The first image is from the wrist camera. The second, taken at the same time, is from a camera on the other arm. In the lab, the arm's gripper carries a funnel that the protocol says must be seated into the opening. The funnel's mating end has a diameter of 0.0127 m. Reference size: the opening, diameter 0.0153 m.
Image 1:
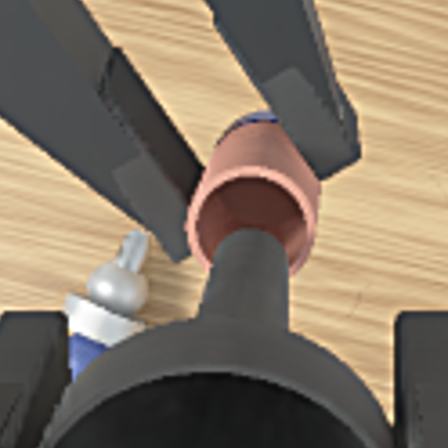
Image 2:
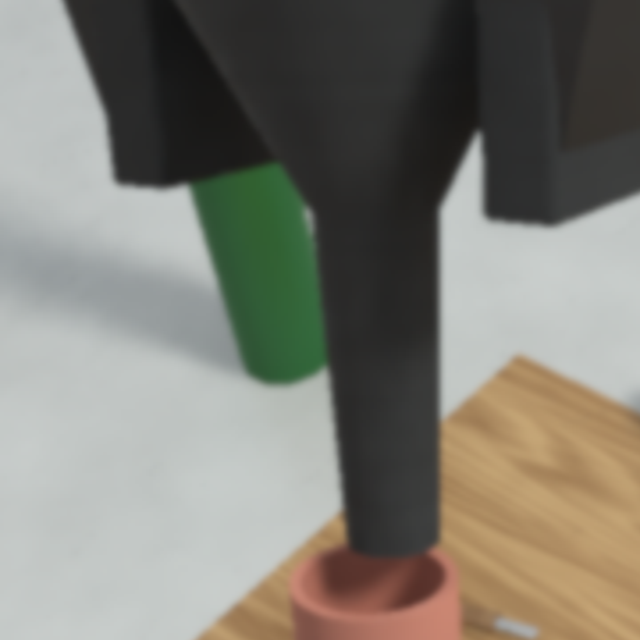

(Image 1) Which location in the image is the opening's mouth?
(251, 228)

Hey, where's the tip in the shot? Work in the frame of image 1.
(250, 263)

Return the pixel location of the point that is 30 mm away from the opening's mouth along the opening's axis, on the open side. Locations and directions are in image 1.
(230, 308)

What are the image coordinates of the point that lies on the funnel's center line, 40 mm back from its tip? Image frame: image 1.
(231, 403)

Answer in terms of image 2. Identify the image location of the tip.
(393, 538)

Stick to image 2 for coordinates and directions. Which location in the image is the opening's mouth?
(373, 577)

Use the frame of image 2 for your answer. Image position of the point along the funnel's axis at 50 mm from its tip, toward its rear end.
(367, 48)

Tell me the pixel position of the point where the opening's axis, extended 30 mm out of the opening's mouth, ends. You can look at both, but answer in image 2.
(355, 303)

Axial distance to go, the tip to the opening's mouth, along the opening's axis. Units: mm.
2.7 mm

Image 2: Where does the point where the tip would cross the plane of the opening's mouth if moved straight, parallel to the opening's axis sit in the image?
(395, 561)

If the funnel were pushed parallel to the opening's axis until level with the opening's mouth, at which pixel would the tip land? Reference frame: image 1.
(252, 257)

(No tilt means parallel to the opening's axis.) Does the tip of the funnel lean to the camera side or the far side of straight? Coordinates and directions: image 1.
It leans to the camera side, by 2°.

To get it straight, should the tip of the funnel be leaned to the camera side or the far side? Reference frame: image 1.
Lean it 2° to the far side.

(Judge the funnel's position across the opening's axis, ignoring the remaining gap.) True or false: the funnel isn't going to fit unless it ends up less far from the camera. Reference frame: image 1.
True

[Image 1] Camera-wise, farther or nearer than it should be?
Farther

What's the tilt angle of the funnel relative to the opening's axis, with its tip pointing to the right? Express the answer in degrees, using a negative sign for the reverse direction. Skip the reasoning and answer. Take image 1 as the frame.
-2
